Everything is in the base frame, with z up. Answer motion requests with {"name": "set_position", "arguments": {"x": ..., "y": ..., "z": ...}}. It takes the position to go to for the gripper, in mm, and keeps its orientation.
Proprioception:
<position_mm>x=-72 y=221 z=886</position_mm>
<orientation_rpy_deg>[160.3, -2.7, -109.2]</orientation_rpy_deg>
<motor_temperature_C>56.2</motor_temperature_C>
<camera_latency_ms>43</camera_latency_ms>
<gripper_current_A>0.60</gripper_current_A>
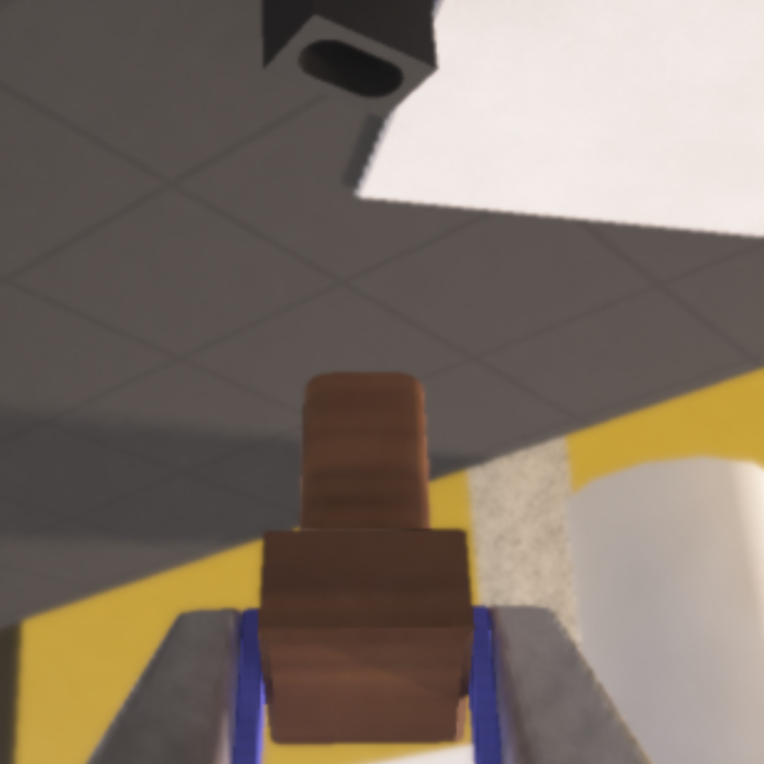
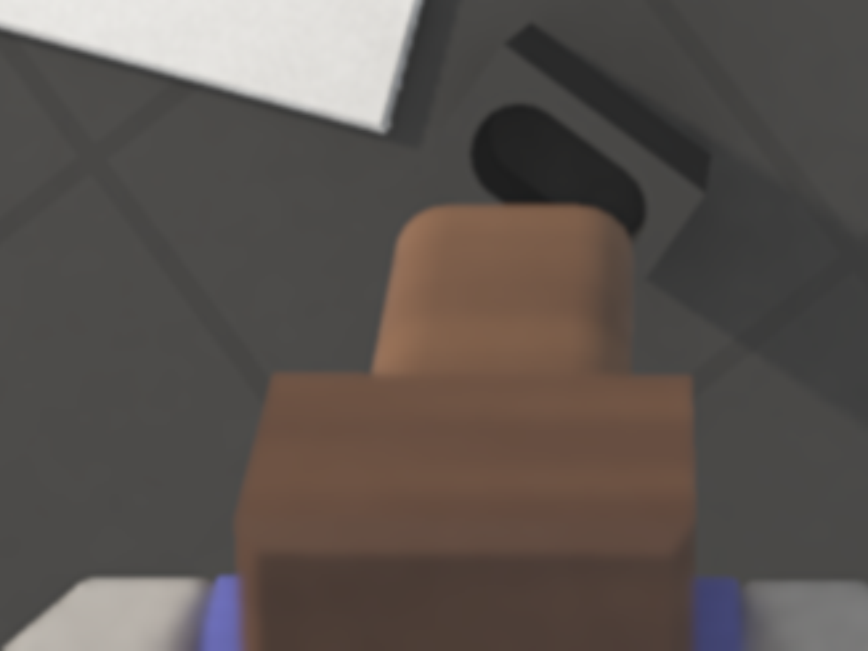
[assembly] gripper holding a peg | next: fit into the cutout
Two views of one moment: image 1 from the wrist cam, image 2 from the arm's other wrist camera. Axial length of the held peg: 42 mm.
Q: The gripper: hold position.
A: {"name": "set_position", "arguments": {"x": -72, "y": 221, "z": 886}}
